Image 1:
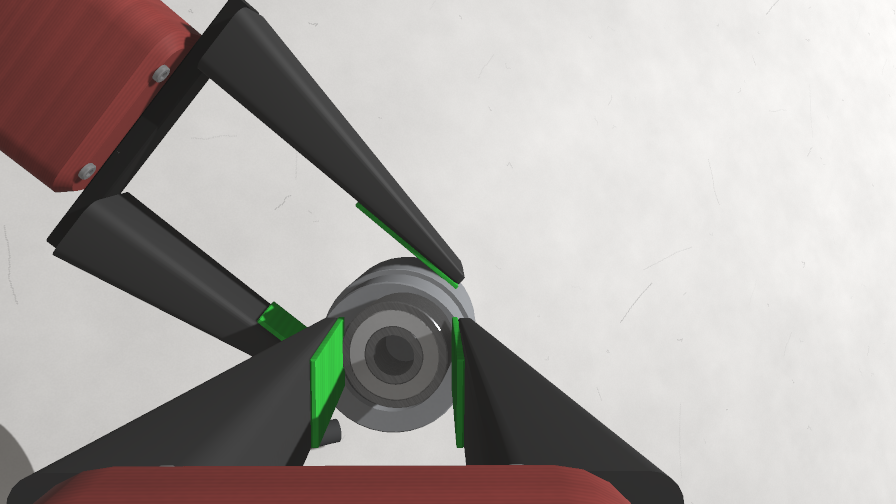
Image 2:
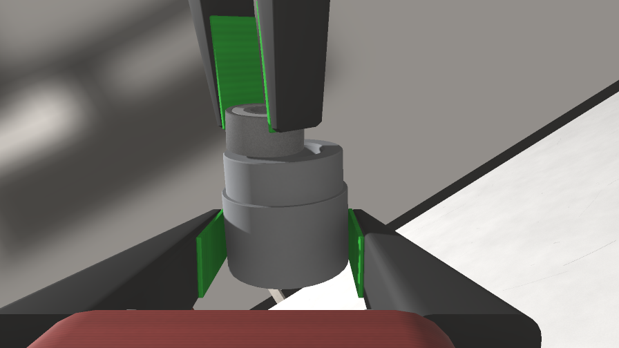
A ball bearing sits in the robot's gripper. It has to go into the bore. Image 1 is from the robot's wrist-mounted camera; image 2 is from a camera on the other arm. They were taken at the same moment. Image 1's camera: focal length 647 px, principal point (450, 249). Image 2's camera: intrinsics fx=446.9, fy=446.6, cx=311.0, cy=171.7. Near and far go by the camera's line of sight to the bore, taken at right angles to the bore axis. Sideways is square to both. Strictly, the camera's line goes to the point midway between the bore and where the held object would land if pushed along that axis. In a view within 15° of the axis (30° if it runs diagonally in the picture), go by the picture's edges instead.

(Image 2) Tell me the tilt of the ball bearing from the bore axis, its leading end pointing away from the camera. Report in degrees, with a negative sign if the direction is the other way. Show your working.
If it were straight, the ball bearing would be seen about 79° from end-on
It's seen about 74° from end-on
Its back end leans 79 - 74 = 5° closer to the camera, so its leading end points farther from the camera
Final answer: 5

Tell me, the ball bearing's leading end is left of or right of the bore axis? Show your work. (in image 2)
Leading end at (265, 146), bore at (283, 149)
Gap along the axis ≈ 1.4 mm
Pushed straight in, it lands at (265, 150)
Its miss has a component of 17.5 px left
Scale that way ≈ 2.91 px/mm
Offset = 17.5 / 2.91 = 6.0 mm
Final answer: Left

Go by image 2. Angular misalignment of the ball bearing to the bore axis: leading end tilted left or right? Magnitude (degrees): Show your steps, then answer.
Leading end at (265, 146)
10 mm back along its center line: (265, 117)
If it were straight, that would be at (263, 117)
The difference has a component of 1.7 px right
At about 2.98 px/mm, that's 1.7 / 2.98 = 0.6 mm
Its back end leans asin(0.6 / 10) = 3° that way, so its leading end points left
Final answer: Left, 3°

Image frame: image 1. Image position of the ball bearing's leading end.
(404, 342)

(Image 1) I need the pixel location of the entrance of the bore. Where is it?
(391, 358)

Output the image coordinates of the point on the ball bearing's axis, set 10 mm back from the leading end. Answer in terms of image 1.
(396, 352)

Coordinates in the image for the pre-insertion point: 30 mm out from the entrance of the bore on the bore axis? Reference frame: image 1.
(373, 396)

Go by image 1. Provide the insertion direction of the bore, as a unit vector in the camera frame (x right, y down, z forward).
[0.04, -0.11, 0.99]

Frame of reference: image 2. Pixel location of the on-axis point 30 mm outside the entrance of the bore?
(278, 60)

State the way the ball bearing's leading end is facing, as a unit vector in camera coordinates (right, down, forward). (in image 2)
[-0.03, 0.95, 0.32]

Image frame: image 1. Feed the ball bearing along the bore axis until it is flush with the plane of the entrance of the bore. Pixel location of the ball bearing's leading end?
(405, 341)
